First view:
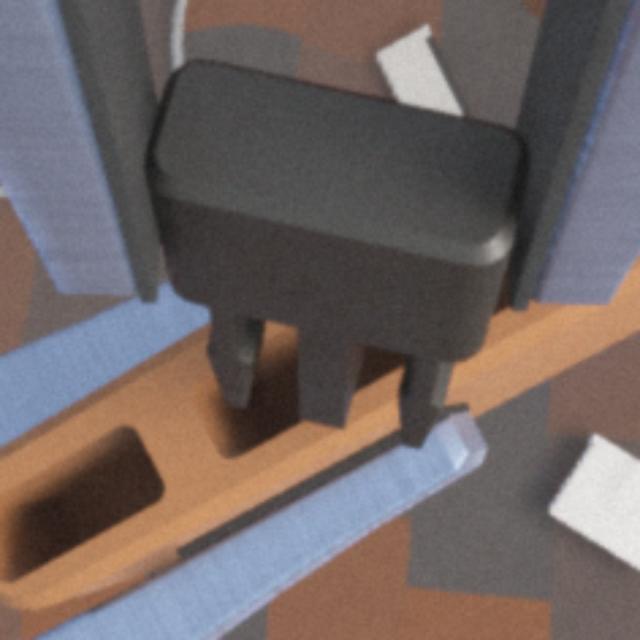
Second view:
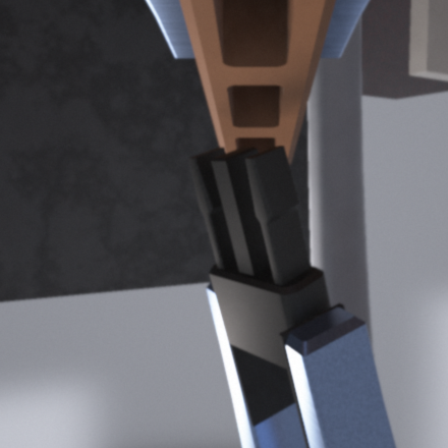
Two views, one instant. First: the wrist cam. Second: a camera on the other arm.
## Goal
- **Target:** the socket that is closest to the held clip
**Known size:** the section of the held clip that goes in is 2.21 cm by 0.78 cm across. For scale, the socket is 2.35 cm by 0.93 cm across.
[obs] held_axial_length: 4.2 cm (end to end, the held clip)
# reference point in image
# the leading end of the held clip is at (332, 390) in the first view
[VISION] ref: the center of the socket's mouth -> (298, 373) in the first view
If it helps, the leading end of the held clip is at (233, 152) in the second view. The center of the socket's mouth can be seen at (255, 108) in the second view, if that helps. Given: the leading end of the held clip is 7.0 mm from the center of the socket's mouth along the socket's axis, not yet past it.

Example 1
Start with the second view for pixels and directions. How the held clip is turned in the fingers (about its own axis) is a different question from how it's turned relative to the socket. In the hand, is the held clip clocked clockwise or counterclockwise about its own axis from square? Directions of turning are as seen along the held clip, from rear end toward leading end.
clockwise

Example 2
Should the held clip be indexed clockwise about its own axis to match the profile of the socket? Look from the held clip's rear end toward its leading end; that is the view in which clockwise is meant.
no

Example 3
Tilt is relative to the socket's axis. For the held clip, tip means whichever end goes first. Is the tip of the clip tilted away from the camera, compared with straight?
No

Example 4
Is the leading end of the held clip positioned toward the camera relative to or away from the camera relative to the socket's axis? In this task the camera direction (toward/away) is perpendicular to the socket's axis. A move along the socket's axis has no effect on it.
away

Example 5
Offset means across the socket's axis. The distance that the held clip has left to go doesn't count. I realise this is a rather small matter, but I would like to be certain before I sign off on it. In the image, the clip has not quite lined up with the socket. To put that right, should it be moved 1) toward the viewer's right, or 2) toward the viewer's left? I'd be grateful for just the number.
1

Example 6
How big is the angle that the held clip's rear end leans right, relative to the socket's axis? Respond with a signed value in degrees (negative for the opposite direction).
13.4

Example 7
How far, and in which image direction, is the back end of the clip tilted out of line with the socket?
13.4° to the right
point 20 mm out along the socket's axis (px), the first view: (233, 373)
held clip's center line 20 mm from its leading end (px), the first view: (334, 298)
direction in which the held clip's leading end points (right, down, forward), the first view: [0.00, 0.18, 0.98]
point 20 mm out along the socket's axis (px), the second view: (255, 218)
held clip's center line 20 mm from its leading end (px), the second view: (257, 250)
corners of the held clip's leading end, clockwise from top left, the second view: (187, 158), (218, 147), (285, 145), (252, 158)
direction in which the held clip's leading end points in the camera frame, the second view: [-0.22, -0.94, -0.26]
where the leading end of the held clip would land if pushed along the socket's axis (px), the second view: (234, 116)
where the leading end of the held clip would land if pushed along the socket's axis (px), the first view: (350, 389)

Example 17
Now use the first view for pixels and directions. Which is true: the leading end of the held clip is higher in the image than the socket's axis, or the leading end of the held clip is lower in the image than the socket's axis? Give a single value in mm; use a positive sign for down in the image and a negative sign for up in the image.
1.7

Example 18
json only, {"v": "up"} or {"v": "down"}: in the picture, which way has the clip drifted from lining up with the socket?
{"v": "down"}
